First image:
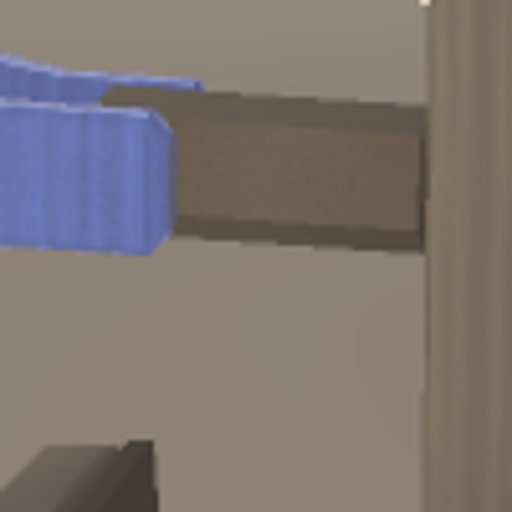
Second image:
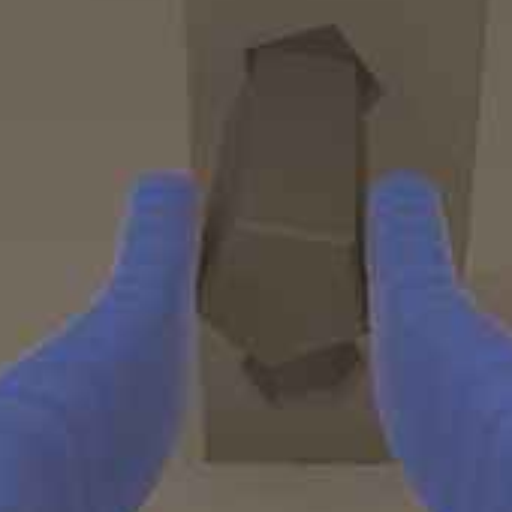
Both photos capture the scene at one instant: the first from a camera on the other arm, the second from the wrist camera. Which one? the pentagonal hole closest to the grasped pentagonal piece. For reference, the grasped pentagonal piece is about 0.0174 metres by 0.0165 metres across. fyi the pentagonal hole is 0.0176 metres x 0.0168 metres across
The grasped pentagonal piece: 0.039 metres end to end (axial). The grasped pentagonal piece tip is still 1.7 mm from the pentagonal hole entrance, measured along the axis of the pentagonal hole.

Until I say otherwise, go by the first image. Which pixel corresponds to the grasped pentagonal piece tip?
(434, 182)
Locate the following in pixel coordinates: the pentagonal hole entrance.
(447, 170)
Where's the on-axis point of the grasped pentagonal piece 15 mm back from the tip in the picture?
(305, 173)
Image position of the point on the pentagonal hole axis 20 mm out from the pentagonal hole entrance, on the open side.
(274, 162)
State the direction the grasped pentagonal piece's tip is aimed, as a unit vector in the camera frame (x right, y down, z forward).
[1.00, 0.07, -0.05]
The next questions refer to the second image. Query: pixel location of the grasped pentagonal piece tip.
(300, 108)
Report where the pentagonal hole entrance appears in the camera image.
(308, 90)
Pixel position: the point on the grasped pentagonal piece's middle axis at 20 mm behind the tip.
(292, 192)
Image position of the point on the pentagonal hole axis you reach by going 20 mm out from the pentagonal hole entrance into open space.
(309, 173)
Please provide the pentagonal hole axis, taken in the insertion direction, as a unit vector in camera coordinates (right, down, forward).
[0.01, -0.47, 0.88]
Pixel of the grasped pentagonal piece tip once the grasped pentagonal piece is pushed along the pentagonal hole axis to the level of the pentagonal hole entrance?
(300, 102)
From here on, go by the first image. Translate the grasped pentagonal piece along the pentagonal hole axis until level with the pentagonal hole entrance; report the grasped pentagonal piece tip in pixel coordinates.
(448, 182)
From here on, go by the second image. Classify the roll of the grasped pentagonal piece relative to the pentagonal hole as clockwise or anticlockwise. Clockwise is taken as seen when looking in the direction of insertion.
clockwise
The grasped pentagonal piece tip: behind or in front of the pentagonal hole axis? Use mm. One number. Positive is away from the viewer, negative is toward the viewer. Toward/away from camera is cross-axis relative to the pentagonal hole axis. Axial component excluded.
1.6
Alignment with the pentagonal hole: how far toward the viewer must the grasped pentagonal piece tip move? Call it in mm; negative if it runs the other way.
1.6
